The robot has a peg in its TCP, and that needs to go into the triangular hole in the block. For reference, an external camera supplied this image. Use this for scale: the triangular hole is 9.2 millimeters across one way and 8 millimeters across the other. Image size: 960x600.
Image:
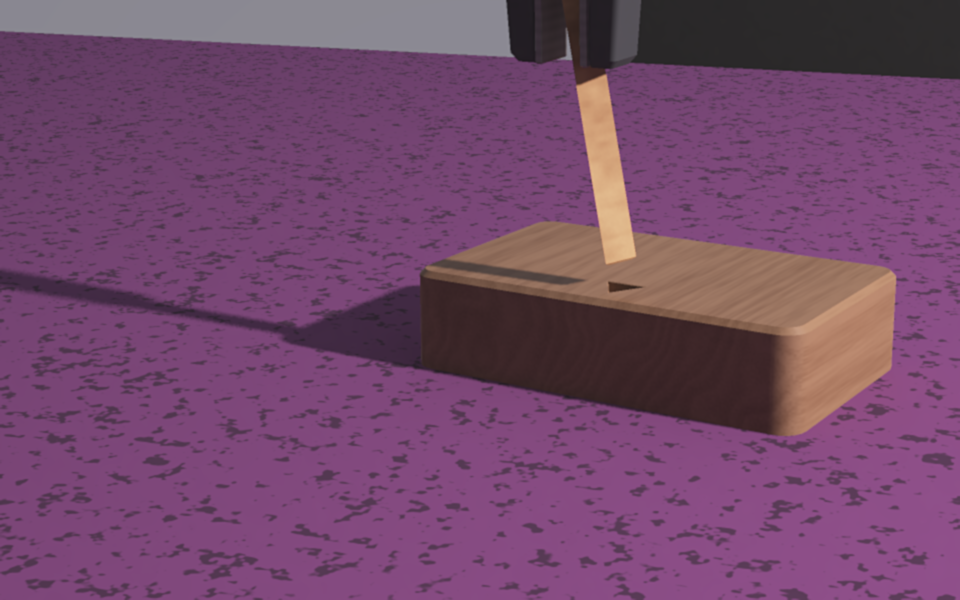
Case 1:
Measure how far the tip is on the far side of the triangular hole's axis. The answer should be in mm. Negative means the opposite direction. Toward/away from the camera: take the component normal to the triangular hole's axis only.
-0.3
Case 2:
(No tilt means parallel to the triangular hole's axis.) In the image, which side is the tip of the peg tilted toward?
Right
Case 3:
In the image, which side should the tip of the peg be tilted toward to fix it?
Left
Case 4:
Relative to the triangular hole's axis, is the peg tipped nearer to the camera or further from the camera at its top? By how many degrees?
5° further
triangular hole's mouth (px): (620, 286)
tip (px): (616, 261)
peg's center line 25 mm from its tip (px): (597, 146)
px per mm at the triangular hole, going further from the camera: 1.2
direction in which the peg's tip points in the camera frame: [0.17, 0.97, 0.17]
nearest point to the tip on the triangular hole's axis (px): (621, 261)
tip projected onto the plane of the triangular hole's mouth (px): (615, 287)
